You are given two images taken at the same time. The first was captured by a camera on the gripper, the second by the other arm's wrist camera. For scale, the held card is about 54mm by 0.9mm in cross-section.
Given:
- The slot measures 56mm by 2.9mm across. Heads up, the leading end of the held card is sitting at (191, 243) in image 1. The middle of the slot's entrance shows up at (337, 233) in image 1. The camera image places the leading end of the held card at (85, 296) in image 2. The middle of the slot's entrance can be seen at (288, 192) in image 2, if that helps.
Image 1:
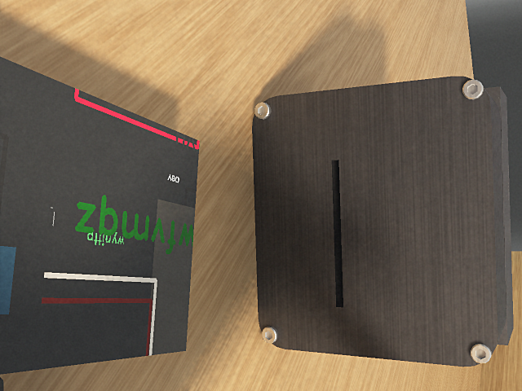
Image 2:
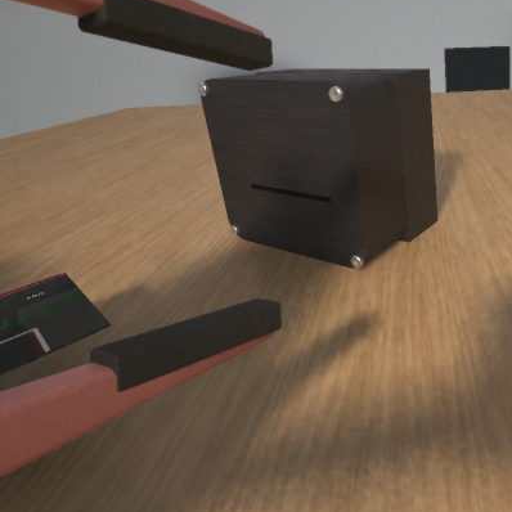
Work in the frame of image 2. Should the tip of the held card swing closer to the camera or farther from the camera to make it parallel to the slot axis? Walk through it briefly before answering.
Tip at (85, 296)
10 mm back along its center line: (47, 311)
If it were straight, that would be at (48, 312)
The difference has a component of 1.6 px farther from the camera
At about 0.94 px/mm, that's 1.6 / 0.94 = 1.7 mm
Its rear end leans asin(1.7 / 10) = 10° that way, so its tip points closer to the camera
=> Farther
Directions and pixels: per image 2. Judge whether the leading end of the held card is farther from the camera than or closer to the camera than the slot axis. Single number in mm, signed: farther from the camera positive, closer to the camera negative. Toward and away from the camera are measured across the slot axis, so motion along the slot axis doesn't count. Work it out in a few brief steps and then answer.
Image 2: tip at (85, 296), slot at (288, 192)
Image 1: tip at (191, 243), slot at (337, 233)
Let g be the gap along the axis, d the offset away from image 2's camera, and s the offset downward in image 2
s ≈ 6.6 mm
In image 2 it looks 73.2 mm out along the axis: 0.8 g + 0.6 d - 0.01 s = 73.2
In image 1 it looks -5.8 mm across the axis (down is positive): -0.98 d + 0.2 s = -5.8
Solving: g = 86.1 mm, d = 7.3 mm
=> +7.3
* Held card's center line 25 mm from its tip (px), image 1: (128, 233)
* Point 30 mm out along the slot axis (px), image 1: (307, 240)
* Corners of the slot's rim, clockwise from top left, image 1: (331, 160), (338, 159), (343, 307), (336, 307)
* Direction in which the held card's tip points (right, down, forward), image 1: [0.46, 0.15, 0.87]
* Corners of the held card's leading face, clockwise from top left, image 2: (65, 273), (109, 321), (110, 324), (66, 275)
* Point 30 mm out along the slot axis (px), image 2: (235, 214)
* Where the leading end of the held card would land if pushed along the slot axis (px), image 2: (286, 208)
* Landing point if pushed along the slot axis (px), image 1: (315, 223)
